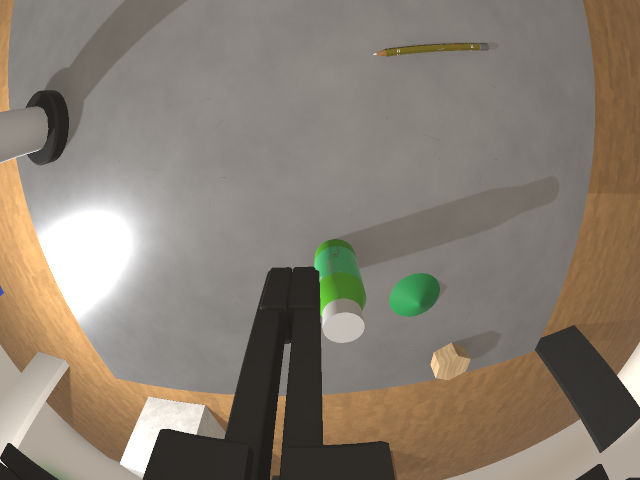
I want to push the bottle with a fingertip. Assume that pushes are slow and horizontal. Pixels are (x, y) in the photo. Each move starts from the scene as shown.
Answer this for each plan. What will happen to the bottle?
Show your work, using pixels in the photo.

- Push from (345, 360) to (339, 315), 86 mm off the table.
Center of mass: (338, 283)
The push is 86 mm up, and the edge of the base is 20 mm past the center of mass.
Tipping takes table friction over about 0.2, and most tables have more.
Answer: It starts to tip over.

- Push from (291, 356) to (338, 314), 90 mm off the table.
Center of mass: (338, 283)
The push is 90 mm up, and the edge of the base is 20 mm past the center of mass.
Tipping takes table friction over about 0.2, and most tables have more.
Answer: It starts to tip over.

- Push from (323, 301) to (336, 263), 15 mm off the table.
Center of mass: (338, 283)
The push is 15 mm up, and the edge of the base is 20 mm past the center of mass.
Tipping takes table friction over about 1.3, and most tables have less.
Answer: It slides along, and stays upright.
